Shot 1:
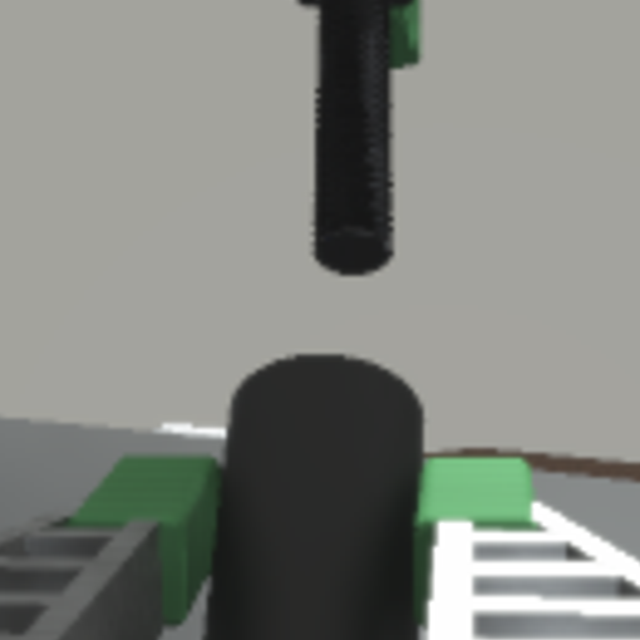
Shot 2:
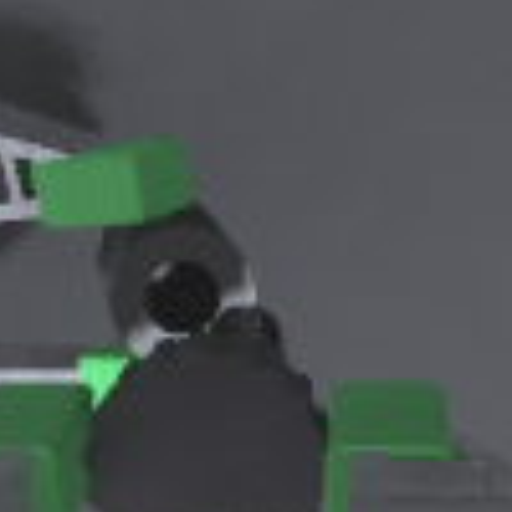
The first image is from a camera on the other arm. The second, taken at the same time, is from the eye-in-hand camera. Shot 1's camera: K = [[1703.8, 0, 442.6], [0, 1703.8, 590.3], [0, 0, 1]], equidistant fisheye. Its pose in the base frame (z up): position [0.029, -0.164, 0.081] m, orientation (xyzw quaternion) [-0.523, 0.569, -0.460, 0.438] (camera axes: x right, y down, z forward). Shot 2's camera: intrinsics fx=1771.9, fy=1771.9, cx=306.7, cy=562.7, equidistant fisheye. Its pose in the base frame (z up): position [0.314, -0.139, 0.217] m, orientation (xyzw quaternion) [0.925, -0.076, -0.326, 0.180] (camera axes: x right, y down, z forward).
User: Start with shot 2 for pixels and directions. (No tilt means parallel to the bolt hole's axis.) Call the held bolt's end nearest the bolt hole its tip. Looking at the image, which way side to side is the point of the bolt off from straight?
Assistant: Right
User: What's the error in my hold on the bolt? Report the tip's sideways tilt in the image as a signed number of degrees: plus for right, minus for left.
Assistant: 11°
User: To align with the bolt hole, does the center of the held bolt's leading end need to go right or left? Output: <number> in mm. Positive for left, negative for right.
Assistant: 4.2
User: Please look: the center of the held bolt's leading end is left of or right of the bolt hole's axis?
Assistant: right
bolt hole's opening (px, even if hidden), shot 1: (326, 418)
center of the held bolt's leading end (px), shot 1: (353, 255)
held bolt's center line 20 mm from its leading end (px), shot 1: (354, 98)
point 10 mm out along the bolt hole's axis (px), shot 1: (333, 333)
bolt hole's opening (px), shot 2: (182, 298)
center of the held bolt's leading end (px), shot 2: (245, 339)
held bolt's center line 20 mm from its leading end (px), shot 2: (231, 385)
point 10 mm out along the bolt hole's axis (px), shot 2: (191, 315)
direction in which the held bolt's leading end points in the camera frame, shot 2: [0.03, -0.33, 0.94]
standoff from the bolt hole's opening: 24.2 mm
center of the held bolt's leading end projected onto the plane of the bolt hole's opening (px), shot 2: (219, 296)
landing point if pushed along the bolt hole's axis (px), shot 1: (338, 448)
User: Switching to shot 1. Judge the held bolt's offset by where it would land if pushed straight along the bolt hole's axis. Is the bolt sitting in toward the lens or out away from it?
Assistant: out
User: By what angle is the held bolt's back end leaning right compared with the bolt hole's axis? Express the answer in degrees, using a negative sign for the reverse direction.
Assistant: -3
